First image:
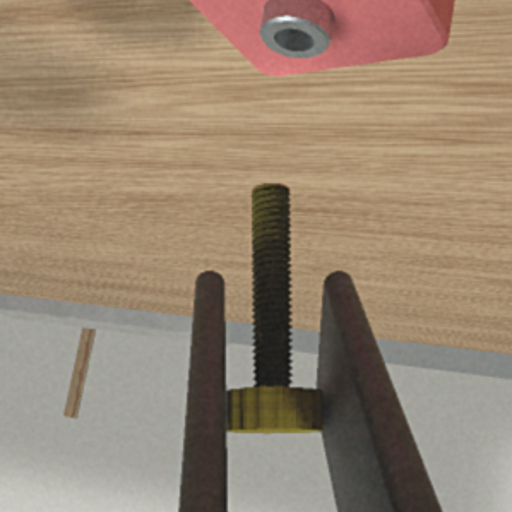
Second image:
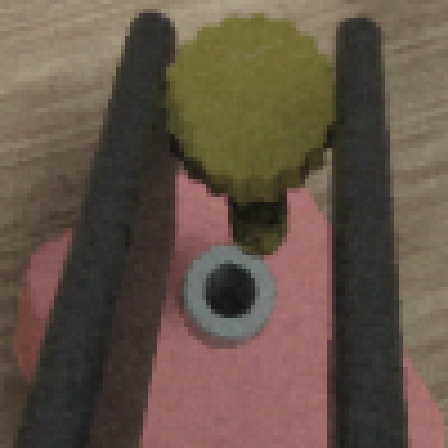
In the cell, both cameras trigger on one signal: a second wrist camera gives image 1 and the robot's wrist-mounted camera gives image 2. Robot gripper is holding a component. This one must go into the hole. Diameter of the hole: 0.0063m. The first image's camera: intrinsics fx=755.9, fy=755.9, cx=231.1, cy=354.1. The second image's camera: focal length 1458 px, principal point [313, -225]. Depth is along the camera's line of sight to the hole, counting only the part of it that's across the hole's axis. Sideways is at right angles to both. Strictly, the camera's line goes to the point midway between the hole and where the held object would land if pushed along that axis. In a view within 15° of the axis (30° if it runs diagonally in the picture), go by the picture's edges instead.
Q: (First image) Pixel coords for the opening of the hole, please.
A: [294, 40]

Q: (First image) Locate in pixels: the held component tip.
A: [270, 189]

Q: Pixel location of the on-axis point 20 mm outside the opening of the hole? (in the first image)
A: [270, 163]

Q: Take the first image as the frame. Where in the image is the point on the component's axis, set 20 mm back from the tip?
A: [272, 322]

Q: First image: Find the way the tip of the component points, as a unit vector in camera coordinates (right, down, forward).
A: [0.00, -0.99, 0.15]

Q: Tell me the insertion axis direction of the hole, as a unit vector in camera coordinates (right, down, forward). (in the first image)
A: [0.18, -0.97, 0.13]

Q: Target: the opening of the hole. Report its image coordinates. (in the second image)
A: [230, 290]

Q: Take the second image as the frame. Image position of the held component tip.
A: [259, 229]

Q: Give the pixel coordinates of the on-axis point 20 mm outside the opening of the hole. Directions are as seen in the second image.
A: [259, 235]

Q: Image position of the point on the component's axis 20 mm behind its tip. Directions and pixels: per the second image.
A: [254, 161]

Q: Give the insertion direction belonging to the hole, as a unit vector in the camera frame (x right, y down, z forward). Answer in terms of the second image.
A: [-0.20, 0.57, 0.80]

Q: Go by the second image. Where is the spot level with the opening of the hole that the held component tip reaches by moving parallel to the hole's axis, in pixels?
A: [223, 296]

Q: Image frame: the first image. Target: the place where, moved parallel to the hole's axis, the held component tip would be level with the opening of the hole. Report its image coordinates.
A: [299, 38]

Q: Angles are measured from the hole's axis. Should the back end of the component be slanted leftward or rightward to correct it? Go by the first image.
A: It should be slanted leftward.

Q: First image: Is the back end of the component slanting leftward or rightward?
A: It slants rightward.

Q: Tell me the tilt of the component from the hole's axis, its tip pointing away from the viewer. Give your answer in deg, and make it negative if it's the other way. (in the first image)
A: +1

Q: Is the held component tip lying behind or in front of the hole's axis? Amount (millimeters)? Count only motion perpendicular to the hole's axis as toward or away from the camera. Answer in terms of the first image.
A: 0.8 mm in front

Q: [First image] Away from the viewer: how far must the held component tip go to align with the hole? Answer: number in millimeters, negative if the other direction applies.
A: +0.8

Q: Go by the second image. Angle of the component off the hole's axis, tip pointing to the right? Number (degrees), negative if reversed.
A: +9
